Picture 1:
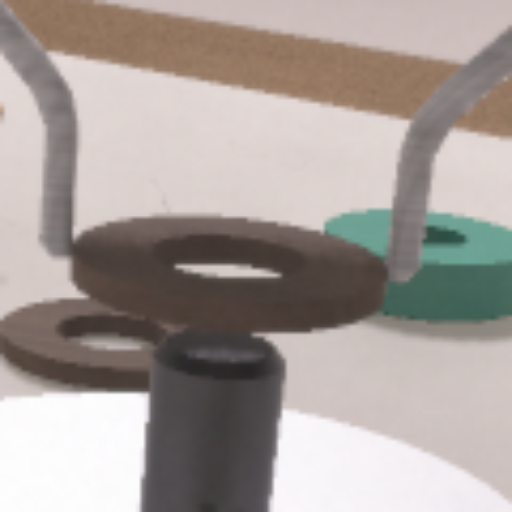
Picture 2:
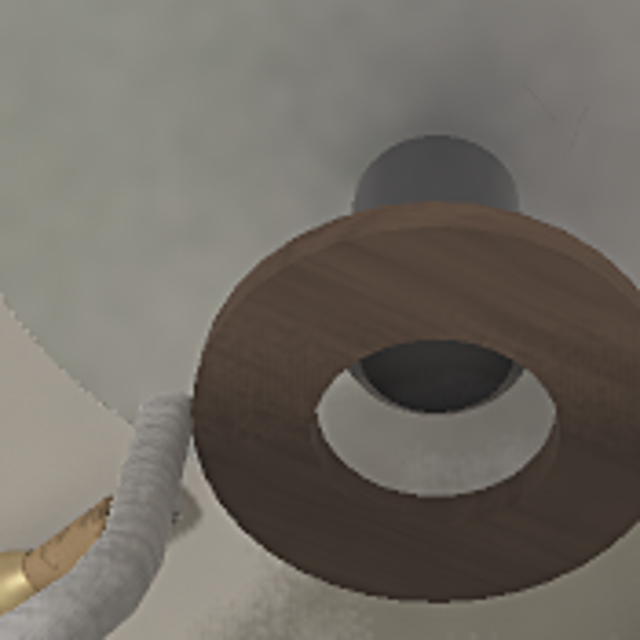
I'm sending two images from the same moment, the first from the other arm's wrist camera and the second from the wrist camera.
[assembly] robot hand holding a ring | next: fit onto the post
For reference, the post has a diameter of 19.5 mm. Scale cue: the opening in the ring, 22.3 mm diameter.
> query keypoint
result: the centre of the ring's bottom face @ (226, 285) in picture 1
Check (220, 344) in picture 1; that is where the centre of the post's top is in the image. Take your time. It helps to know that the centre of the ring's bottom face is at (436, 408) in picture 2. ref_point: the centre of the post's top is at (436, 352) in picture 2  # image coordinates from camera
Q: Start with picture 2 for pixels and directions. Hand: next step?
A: It's lined up and straight, so guide it straight on.
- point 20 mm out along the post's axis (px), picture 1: (233, 207)
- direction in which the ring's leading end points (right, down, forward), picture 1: [-0.06, 0.91, 0.40]
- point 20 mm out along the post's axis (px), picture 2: (436, 492)
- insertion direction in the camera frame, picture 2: [-0.01, -0.64, 0.77]
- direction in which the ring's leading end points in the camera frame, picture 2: [-0.01, -0.64, 0.77]
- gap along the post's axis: 0.9 cm
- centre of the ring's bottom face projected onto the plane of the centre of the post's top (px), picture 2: (436, 352)
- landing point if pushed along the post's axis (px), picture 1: (220, 344)
